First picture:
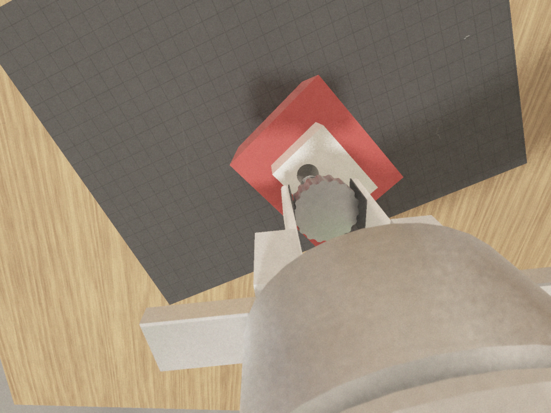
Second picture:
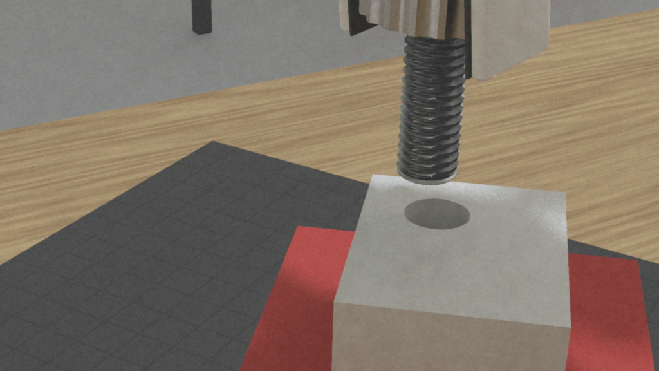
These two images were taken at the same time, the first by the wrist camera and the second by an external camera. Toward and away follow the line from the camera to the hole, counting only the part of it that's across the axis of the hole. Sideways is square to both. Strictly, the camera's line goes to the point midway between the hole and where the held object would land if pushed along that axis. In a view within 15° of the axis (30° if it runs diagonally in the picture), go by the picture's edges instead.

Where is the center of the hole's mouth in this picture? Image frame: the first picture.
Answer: (307, 174)
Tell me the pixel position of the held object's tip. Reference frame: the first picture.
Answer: (310, 185)
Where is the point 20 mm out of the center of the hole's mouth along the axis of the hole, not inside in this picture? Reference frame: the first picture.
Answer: (313, 184)
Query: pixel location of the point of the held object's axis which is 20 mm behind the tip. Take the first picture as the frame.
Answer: (317, 196)
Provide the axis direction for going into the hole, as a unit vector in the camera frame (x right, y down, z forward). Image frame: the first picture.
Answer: [-0.04, -0.35, 0.94]
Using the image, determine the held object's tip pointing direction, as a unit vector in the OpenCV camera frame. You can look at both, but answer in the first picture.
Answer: [-0.05, -0.35, 0.94]
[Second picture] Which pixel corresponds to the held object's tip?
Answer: (426, 172)
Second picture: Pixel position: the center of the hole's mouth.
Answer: (437, 213)
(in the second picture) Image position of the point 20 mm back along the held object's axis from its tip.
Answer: (434, 74)
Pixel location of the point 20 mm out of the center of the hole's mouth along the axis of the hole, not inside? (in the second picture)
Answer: (444, 120)
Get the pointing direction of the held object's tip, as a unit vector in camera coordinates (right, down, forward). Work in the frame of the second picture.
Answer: [-0.03, 0.89, 0.45]
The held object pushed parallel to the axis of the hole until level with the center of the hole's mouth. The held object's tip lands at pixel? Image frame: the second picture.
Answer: (423, 218)
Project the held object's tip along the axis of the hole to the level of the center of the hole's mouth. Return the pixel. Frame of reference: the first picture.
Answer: (307, 180)
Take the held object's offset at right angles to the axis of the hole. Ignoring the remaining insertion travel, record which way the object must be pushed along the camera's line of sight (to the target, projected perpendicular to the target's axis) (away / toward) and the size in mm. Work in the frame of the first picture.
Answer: Toward, 3.1 mm
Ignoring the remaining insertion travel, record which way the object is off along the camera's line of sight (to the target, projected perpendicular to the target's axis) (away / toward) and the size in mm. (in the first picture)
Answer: Away, 3.1 mm
